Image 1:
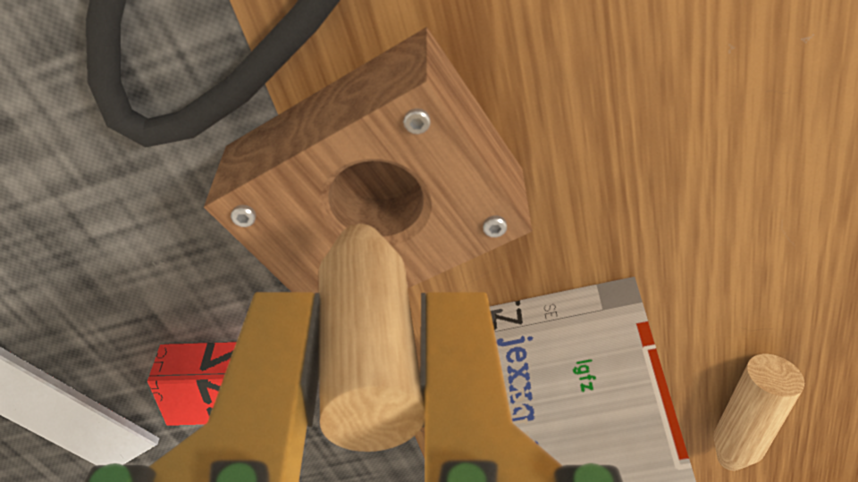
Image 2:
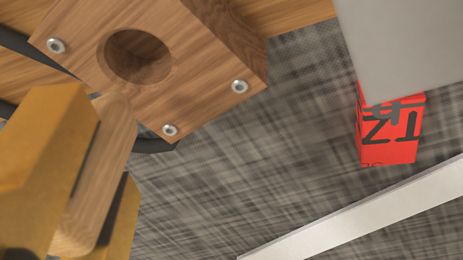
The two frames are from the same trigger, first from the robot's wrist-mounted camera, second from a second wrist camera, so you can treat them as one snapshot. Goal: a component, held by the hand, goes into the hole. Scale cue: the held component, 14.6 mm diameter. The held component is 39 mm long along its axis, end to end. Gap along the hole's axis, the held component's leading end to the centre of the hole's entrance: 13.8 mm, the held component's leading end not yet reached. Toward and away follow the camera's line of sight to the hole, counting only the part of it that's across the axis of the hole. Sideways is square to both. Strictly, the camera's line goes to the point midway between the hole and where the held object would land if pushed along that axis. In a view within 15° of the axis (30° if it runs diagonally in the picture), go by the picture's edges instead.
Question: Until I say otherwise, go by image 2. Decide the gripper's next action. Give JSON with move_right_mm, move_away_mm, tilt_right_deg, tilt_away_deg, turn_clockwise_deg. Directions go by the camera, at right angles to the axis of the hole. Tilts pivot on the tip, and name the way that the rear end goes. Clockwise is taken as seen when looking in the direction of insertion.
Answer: {"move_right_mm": 1.2, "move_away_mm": -3.2, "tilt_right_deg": 4, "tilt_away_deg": 5, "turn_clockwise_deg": 0}
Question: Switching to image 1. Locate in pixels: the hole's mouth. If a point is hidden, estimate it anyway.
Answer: [375, 205]
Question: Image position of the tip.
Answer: [359, 240]
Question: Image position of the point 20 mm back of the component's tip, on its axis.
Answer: [365, 321]
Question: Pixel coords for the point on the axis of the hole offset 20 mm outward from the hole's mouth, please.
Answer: [369, 275]
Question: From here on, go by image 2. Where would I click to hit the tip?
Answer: [117, 103]
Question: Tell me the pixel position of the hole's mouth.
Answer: [137, 62]
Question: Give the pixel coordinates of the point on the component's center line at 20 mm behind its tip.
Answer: [90, 159]
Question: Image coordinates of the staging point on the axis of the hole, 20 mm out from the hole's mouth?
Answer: [119, 114]
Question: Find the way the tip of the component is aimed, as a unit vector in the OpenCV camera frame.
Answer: [0.08, -0.64, 0.76]
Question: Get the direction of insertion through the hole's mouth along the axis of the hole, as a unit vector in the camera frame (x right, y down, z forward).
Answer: [0.05, -0.72, 0.69]
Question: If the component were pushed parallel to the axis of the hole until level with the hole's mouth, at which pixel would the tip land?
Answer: [129, 69]
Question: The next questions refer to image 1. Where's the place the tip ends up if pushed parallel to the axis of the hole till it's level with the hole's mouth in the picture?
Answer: [364, 193]
